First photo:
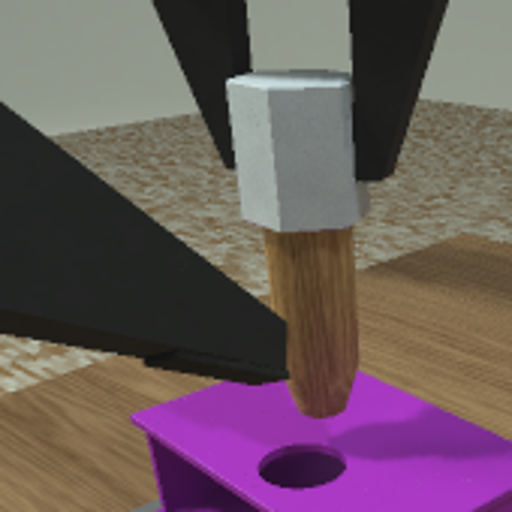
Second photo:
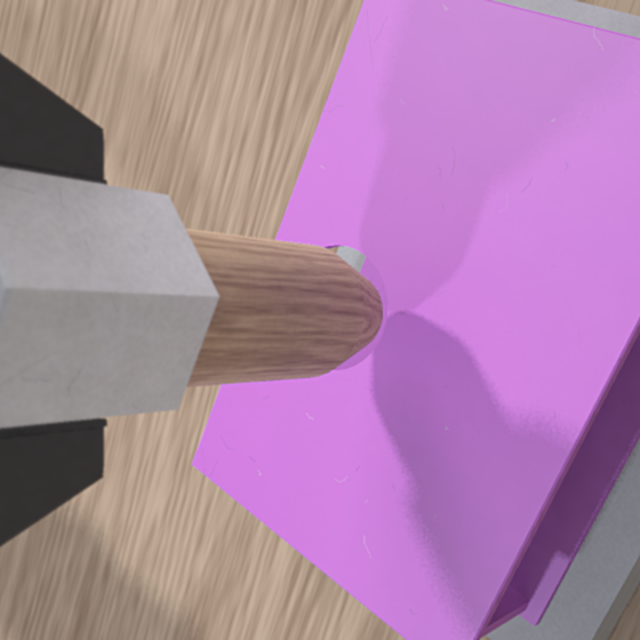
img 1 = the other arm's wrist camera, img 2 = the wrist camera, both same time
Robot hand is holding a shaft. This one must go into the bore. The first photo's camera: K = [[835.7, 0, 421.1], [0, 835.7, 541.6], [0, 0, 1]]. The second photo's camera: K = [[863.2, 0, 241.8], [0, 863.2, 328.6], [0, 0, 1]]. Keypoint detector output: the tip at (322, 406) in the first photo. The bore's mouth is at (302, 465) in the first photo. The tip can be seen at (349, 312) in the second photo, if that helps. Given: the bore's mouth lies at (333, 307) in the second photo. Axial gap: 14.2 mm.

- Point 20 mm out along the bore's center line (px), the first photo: (297, 408)
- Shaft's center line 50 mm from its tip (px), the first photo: (309, 247)
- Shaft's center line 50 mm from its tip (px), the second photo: (173, 307)
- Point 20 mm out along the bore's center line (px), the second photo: (278, 306)
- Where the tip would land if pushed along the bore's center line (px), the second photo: (386, 313)
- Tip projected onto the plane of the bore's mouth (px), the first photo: (325, 445)
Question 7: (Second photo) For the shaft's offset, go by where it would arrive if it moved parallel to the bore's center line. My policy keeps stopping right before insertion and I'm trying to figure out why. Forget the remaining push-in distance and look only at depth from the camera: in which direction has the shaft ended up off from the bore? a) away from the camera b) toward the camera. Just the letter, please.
b
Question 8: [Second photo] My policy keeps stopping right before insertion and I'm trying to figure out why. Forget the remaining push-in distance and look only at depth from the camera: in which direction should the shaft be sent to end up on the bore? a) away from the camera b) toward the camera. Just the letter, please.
a
